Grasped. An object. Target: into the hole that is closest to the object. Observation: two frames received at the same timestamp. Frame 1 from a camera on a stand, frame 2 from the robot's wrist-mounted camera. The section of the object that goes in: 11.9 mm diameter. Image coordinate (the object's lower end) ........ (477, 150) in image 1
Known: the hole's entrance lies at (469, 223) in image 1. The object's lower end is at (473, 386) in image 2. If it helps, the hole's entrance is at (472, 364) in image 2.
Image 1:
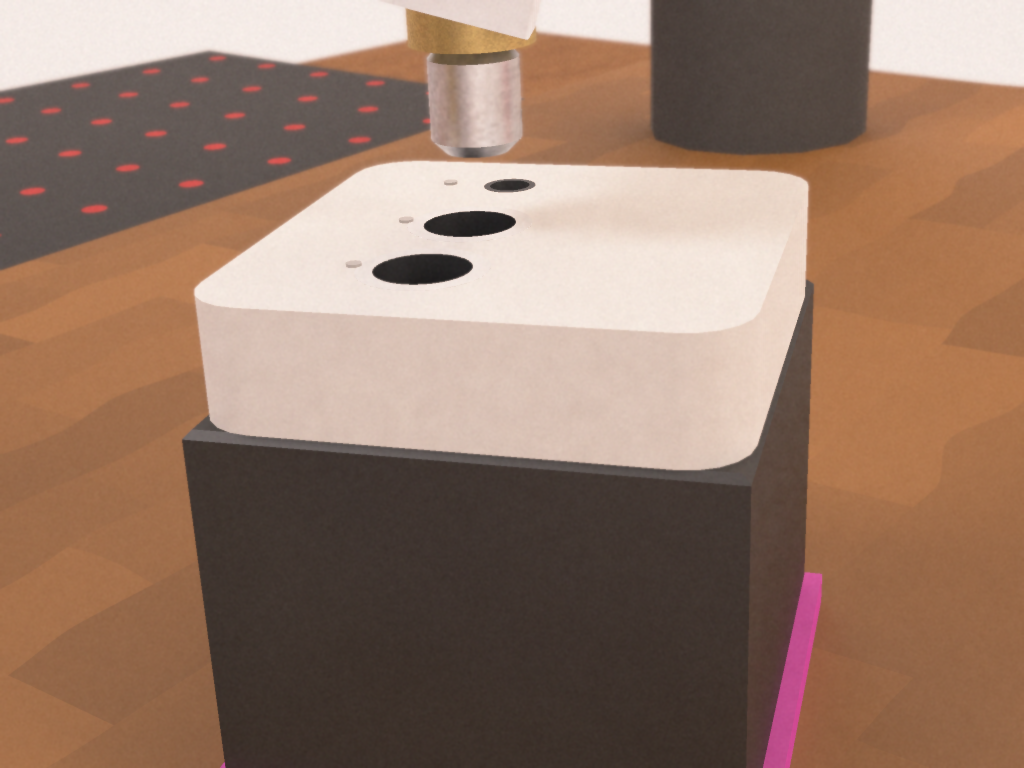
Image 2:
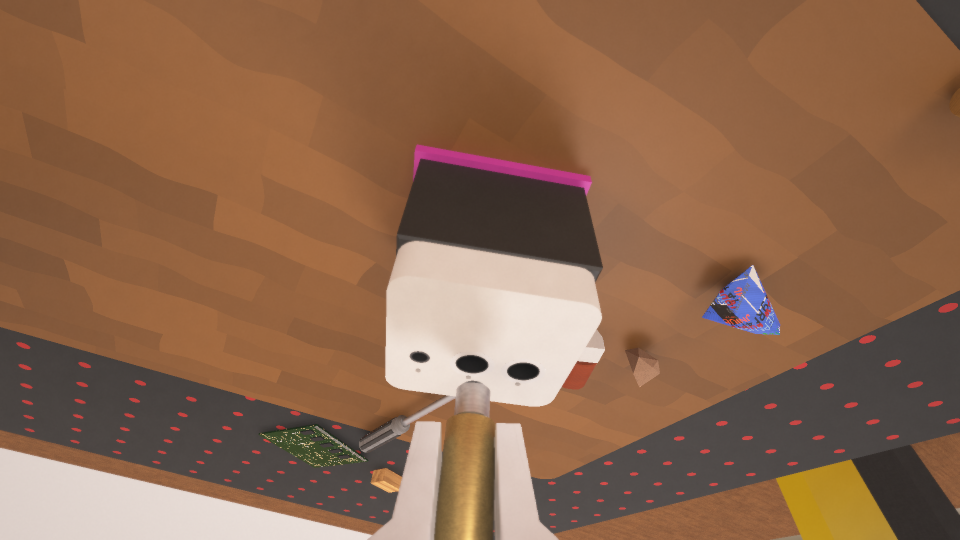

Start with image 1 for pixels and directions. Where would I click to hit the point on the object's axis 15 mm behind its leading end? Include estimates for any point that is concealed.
(471, 34)
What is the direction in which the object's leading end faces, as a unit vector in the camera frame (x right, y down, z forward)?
[0.04, 0.93, 0.38]
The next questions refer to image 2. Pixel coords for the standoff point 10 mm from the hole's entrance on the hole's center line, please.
(470, 388)
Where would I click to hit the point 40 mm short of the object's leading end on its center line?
(464, 513)
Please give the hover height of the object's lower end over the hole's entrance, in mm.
10.3 mm
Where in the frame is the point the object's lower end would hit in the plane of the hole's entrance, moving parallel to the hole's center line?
(475, 361)
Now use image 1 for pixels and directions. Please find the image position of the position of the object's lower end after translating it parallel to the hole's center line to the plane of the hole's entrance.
(481, 226)
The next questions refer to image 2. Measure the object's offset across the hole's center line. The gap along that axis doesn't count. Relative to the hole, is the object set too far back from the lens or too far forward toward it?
Too far forward toward the lens, 1.8 mm.
